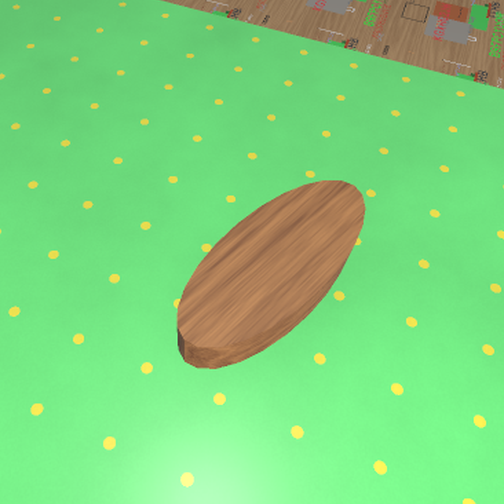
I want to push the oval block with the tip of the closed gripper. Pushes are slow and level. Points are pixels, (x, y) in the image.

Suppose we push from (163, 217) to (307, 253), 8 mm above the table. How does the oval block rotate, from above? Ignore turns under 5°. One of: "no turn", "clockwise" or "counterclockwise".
clockwise
